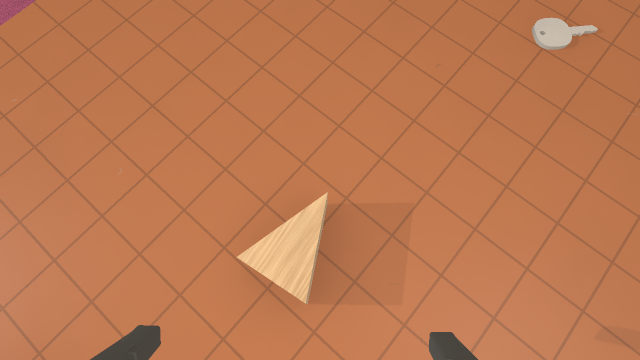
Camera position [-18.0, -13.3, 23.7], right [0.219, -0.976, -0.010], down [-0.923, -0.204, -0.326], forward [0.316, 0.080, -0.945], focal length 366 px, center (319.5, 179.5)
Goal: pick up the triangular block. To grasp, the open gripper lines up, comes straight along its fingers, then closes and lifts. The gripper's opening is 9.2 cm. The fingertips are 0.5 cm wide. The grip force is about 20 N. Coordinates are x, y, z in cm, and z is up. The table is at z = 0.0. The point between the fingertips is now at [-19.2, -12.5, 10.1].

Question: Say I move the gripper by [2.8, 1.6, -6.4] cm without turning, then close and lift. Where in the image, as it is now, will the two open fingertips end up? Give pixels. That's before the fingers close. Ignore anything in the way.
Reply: [201, 264] and [372, 268]

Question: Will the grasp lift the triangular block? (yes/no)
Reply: no

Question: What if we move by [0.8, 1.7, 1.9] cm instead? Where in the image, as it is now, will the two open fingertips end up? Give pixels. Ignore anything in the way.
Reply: [94, 299] and [394, 305]

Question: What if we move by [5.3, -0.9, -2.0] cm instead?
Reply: [242, 209] and [452, 213]
